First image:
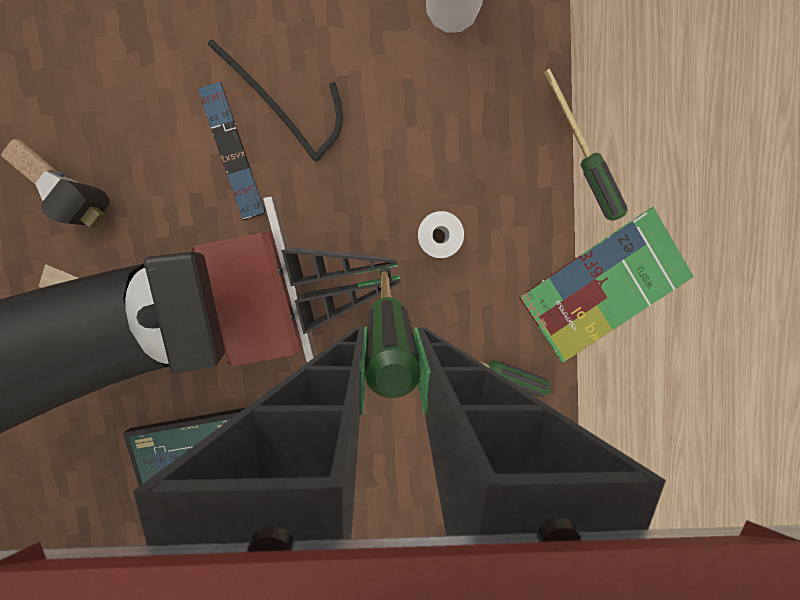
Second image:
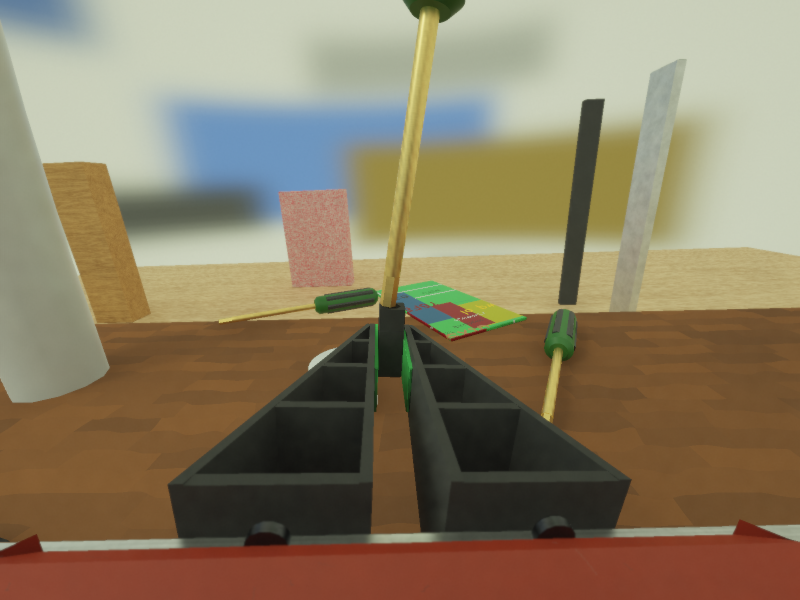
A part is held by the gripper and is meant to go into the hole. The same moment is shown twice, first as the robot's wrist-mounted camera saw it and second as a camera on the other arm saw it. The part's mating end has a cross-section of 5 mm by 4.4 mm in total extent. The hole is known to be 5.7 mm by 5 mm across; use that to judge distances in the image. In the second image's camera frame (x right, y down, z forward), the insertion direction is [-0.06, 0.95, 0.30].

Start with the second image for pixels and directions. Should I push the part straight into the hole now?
Not yet. Swing the part's back end 5.3° to the left, pivoting on its tip. Roll it 13.2° anticlockwise, as seen from its back end. Shift the part 1.5 mm to the right and 0.9 mm away from the viewer. Then guide it straight in.
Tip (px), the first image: (384, 274)
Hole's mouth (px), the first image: (386, 276)
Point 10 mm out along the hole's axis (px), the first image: (386, 278)
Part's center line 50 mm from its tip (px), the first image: (386, 295)
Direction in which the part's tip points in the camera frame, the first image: [-0.06, -0.30, 0.95]
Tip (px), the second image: (387, 305)
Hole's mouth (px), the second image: (392, 305)
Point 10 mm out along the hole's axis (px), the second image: (393, 275)
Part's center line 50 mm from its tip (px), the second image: (412, 133)
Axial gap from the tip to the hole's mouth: 0.3 mm
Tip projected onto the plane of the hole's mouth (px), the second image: (387, 306)
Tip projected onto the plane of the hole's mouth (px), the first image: (384, 274)
